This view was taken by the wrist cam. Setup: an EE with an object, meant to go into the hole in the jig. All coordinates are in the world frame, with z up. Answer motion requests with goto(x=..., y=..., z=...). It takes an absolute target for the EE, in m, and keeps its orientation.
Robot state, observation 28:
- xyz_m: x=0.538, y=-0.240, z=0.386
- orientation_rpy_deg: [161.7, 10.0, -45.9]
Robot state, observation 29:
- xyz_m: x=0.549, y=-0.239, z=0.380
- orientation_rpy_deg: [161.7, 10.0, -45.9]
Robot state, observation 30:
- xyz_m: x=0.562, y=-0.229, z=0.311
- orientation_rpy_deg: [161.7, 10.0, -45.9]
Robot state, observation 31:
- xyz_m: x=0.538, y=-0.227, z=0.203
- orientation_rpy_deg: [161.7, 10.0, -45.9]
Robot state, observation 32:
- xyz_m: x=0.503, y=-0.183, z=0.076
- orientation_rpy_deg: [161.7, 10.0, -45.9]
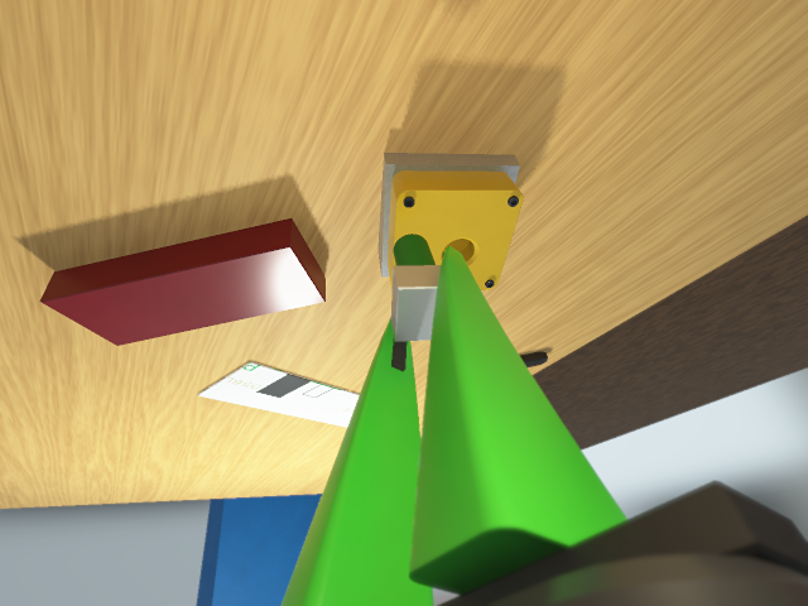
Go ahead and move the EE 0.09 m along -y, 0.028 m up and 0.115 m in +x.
goto(x=0.618, y=-0.273, z=0.104)
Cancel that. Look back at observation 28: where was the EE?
x=0.538, y=-0.240, z=0.386
